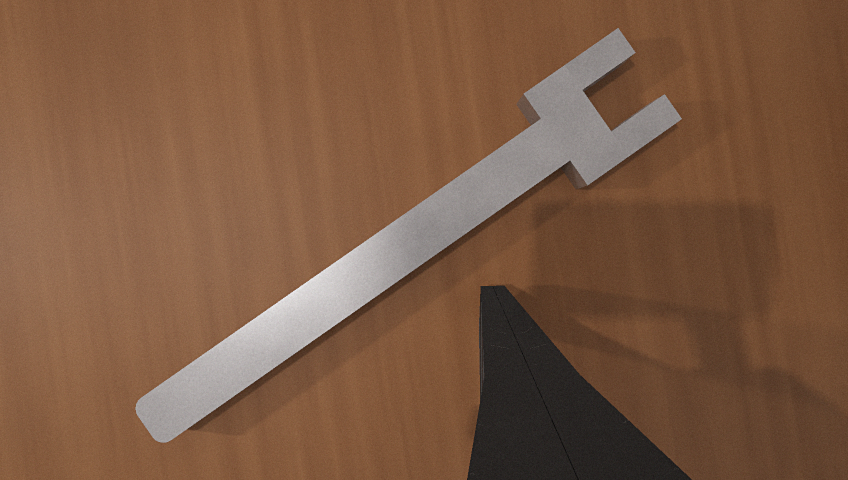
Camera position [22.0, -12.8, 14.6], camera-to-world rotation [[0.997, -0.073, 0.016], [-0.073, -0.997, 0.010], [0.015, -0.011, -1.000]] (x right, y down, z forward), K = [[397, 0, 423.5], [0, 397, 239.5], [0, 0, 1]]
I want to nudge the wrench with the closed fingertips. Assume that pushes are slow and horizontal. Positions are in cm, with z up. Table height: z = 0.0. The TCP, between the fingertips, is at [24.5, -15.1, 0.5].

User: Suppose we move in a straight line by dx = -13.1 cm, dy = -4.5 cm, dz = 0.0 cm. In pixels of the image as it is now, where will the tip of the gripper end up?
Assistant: [128, 462]

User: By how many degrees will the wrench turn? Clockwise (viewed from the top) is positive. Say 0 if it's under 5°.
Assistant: 0
